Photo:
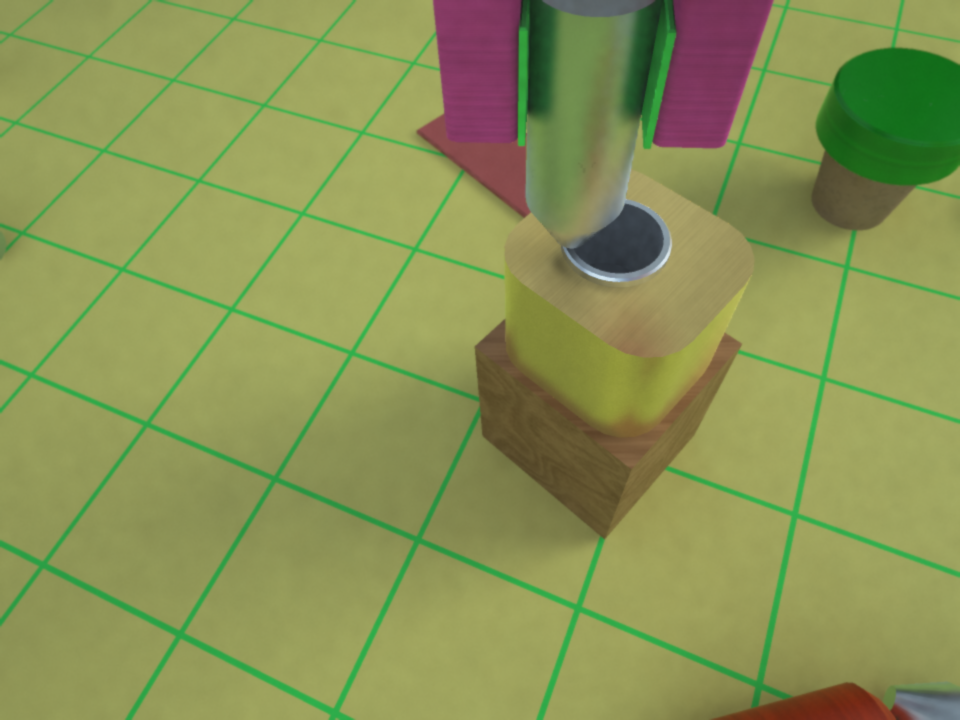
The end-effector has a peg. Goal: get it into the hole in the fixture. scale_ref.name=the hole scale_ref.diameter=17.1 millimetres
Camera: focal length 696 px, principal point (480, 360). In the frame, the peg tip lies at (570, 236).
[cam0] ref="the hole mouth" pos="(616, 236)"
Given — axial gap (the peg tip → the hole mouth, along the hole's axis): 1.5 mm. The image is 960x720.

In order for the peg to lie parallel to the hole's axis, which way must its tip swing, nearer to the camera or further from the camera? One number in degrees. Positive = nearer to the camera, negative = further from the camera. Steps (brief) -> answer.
If it were straight, the peg would be seen about 41° from end-on
It's seen about 43° from end-on
Its rear end leans 43 - 41 = 2° further from the camera, so its tip points nearer to the camera
=> -2
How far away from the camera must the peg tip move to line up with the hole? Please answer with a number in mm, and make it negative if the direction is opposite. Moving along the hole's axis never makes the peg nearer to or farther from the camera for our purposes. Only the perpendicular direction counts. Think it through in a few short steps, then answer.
Tip at (570, 236), hole at (616, 236)
Gap along the axis ≈ 1.5 mm
Pushed straight in, it lands at (570, 241)
Its miss has a component of 10.6 px nearer to the camera
Scale that way ≈ 4.18 px/mm
Offset = 10.6 / 4.18 = 2.5 mm
=> 2.5
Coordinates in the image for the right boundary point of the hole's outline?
(663, 242)
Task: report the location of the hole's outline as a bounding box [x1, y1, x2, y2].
[569, 202, 663, 273]
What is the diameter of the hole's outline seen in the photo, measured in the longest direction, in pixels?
94 px
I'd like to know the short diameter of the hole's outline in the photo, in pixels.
70 px
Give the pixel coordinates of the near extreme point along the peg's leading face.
(568, 248)
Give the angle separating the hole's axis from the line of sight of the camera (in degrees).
42 degrees
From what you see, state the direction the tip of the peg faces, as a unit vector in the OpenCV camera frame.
[0.04, 0.53, 0.84]
